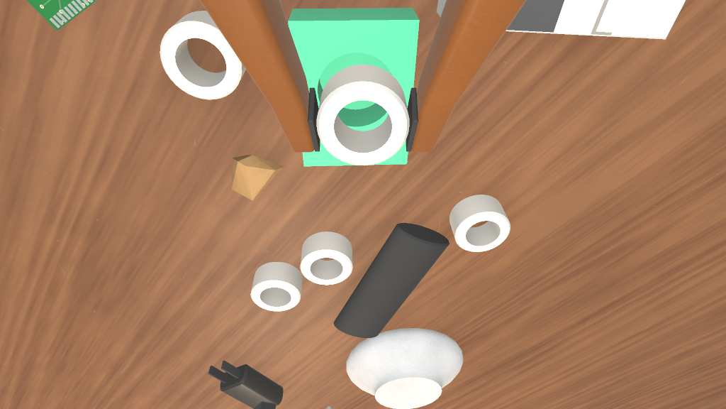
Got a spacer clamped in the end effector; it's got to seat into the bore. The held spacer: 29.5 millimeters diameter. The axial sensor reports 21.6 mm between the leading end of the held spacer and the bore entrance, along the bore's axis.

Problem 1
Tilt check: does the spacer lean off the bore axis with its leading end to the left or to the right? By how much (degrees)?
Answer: 2 deg right
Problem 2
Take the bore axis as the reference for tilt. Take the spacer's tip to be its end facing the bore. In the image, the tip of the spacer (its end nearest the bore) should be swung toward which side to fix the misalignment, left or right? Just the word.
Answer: left
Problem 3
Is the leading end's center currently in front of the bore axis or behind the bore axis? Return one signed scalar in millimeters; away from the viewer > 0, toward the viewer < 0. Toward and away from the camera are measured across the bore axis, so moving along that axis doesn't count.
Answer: -3.7
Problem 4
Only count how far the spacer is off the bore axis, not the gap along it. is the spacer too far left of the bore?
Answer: no
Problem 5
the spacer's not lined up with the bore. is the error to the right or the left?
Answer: to the right
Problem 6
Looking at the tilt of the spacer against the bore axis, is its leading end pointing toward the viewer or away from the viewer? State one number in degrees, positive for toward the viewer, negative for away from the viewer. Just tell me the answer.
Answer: -1
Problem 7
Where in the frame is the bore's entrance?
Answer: (356, 91)
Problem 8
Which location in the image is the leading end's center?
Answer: (362, 107)
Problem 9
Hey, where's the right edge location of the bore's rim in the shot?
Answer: (395, 88)
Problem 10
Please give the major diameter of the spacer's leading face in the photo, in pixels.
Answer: 85
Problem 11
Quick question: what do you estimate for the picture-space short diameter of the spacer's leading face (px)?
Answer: 79
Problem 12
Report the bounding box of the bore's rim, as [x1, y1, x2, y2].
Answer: [317, 52, 394, 126]
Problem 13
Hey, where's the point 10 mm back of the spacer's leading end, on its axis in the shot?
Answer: (362, 120)
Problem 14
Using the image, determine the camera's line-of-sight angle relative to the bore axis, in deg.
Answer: 23
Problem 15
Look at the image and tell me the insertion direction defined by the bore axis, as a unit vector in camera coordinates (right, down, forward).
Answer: [-0.04, -0.63, 0.77]
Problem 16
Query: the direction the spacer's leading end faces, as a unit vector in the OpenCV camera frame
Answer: [0.00, -0.63, 0.78]
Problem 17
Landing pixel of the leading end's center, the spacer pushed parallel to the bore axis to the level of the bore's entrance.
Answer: (360, 82)
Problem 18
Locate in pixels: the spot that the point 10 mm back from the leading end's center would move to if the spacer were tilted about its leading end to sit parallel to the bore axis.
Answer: (364, 120)
